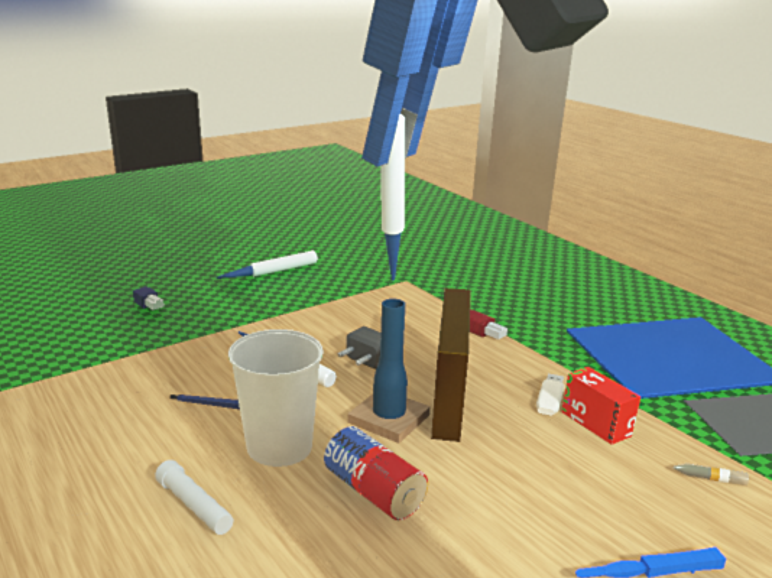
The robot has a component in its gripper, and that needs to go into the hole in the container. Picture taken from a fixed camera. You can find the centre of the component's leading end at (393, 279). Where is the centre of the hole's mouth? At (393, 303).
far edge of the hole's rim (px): (393, 299)
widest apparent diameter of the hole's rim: 20 px
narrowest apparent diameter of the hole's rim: 8 px
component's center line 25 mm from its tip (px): (392, 248)
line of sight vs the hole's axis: 65 deg
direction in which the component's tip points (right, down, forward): [0.08, 0.76, 0.65]
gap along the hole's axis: 17.9 mm
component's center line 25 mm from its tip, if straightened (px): (394, 244)
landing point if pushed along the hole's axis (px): (392, 304)

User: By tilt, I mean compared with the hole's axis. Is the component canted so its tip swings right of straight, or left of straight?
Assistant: Right

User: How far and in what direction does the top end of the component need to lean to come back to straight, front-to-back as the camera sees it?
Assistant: 13° away from the camera

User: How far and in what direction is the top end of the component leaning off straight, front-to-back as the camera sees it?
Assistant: 13° toward the camera

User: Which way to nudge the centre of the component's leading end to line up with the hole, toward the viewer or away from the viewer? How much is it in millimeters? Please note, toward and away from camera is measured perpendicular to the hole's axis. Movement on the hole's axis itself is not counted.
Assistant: Unclear from this view: probably between 6.0 mm toward and 4.0 mm away. A closer look or another angle would help.
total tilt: 14 deg
